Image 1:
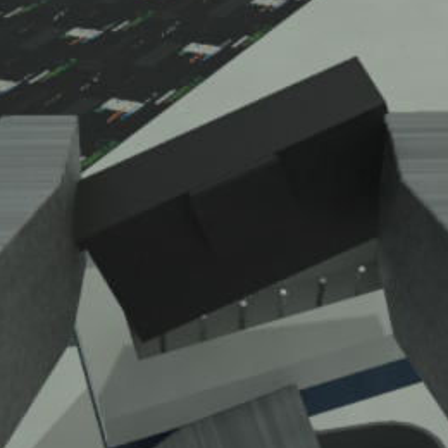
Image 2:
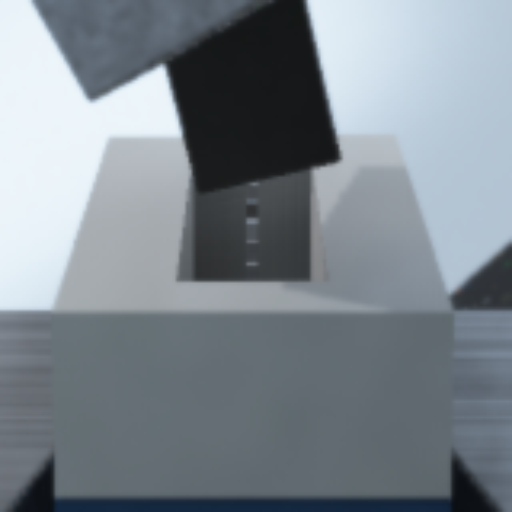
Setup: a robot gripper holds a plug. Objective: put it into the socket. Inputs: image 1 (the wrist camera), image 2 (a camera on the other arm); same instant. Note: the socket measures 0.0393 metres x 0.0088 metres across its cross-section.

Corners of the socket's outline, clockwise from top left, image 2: (192, 151), (311, 151), (328, 282), (176, 282)
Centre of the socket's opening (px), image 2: (252, 208)
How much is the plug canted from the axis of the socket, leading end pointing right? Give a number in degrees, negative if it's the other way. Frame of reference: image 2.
13
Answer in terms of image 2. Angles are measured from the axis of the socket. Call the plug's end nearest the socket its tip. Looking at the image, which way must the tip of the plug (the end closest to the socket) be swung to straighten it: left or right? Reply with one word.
left
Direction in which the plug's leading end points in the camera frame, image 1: [0.29, 0.68, 0.68]
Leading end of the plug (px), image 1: (267, 259)
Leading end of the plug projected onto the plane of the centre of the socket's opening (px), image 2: (252, 208)
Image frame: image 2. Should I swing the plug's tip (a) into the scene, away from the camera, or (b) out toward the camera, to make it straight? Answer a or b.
b
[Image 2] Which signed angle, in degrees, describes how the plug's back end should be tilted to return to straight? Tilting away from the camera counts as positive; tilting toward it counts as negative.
+14°
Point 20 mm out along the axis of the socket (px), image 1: (271, 224)
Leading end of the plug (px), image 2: (251, 55)
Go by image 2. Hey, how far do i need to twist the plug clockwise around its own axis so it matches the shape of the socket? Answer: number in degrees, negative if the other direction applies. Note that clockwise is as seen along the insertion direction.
2
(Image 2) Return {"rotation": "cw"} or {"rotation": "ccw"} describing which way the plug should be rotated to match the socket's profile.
{"rotation": "cw"}
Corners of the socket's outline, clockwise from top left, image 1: (121, 303), (381, 229), (405, 282), (138, 361)
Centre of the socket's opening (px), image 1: (264, 293)
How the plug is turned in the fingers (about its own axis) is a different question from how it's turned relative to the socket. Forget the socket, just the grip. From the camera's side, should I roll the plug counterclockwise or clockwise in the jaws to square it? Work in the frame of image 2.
clockwise
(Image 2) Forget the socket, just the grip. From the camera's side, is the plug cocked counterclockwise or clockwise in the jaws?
counterclockwise
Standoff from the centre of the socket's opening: 10.2 mm
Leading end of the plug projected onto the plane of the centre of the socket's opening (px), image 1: (263, 293)
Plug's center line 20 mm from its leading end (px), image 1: (228, 168)
